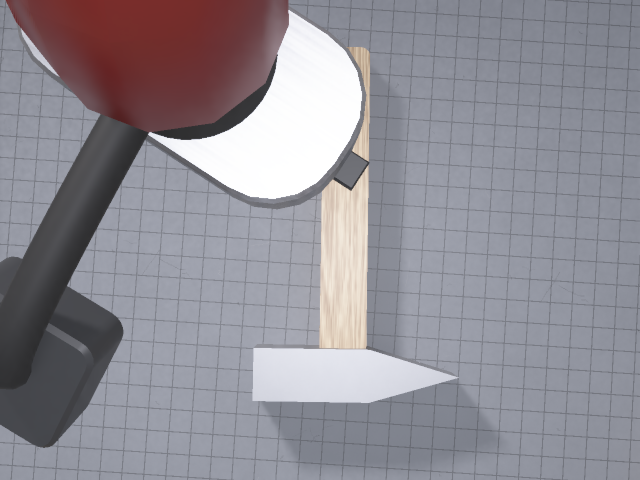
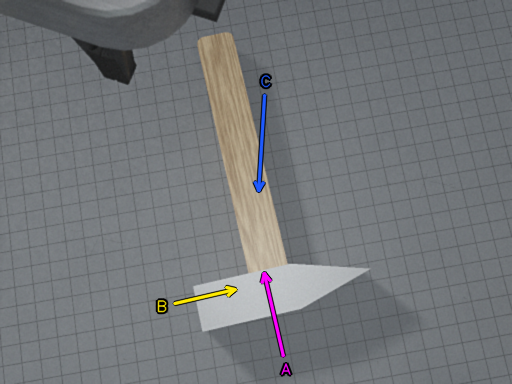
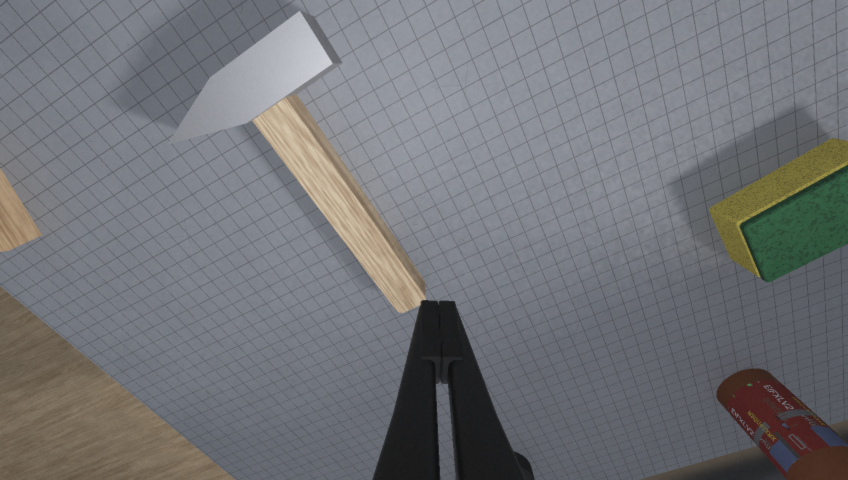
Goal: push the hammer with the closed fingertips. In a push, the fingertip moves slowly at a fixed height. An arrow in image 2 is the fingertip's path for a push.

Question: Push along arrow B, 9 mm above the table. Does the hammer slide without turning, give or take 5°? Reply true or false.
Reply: true

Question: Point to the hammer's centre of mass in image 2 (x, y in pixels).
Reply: (264, 280)
